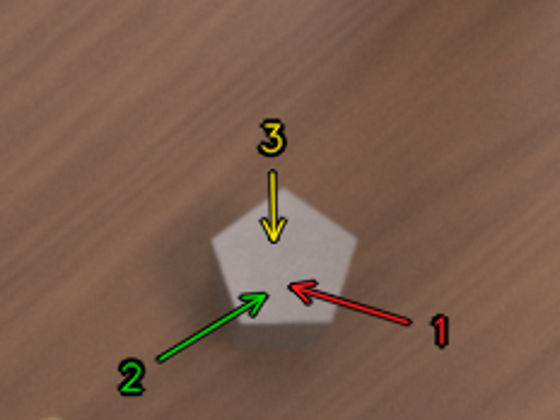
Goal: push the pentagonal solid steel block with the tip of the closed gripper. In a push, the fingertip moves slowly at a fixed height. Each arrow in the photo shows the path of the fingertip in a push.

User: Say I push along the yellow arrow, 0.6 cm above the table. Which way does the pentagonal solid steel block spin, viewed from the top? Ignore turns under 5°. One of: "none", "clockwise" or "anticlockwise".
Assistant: none
